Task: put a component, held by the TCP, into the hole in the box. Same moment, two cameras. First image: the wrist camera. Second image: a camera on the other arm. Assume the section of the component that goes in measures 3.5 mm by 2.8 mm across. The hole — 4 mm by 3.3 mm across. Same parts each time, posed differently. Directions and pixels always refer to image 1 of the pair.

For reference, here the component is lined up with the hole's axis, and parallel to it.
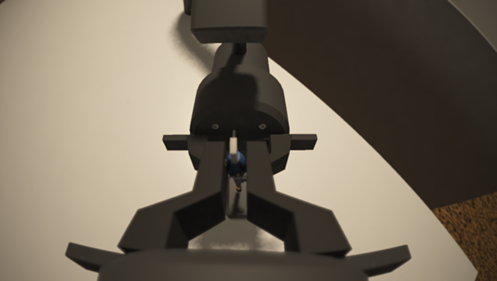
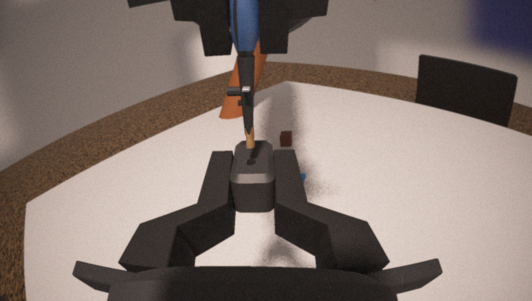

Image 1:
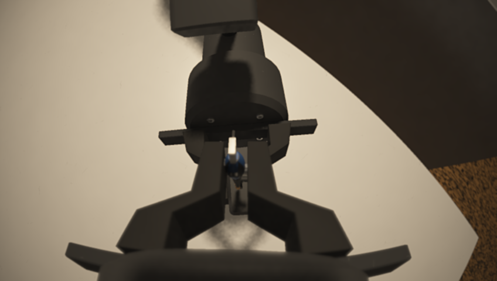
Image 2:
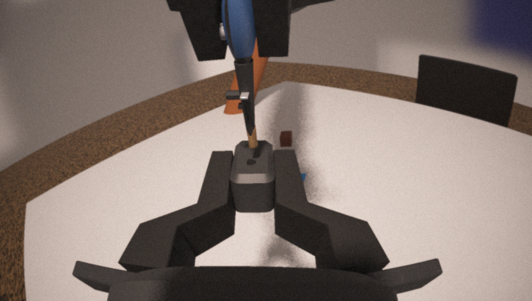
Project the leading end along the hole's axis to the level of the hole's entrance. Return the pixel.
(239, 187)

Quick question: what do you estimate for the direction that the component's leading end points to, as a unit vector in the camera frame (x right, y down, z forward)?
[-0.01, 0.40, 0.92]

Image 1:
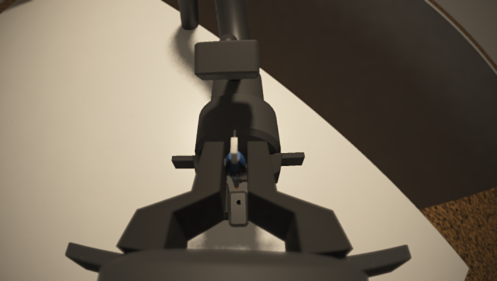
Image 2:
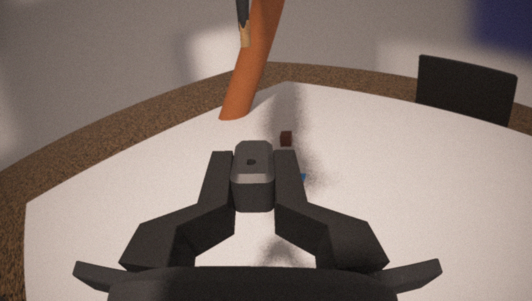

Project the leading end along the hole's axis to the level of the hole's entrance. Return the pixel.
(238, 198)

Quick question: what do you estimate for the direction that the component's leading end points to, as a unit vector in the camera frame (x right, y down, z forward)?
[-0.03, 0.40, 0.91]
